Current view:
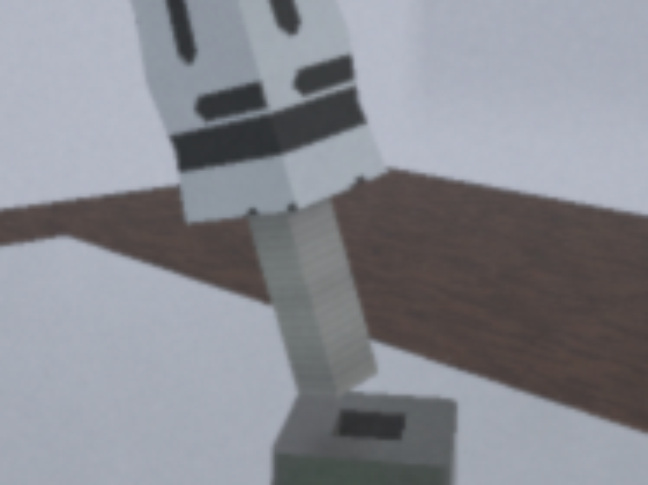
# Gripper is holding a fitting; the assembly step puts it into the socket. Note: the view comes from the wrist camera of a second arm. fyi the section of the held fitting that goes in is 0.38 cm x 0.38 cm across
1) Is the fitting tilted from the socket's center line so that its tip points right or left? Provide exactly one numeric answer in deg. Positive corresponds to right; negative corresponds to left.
17.0

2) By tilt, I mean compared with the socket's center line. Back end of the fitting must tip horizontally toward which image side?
Right

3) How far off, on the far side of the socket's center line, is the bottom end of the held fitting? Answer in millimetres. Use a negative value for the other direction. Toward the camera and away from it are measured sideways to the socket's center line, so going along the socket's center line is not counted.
1

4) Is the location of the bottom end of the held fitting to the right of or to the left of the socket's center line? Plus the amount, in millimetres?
Left, 2 mm

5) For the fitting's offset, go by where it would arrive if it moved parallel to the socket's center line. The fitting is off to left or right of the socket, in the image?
Left

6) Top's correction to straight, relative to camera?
2.3° toward the camera.

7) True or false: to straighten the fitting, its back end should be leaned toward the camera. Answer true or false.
true

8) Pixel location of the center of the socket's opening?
x=369, y=424

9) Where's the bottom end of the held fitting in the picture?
x=338, y=384

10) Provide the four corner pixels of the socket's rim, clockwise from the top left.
x=340, y=408, x=406, y=413, x=400, y=440, x=331, y=435

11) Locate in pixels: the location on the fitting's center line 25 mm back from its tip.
x=233, y=13

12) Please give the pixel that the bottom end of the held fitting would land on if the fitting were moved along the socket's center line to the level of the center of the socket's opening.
x=338, y=419
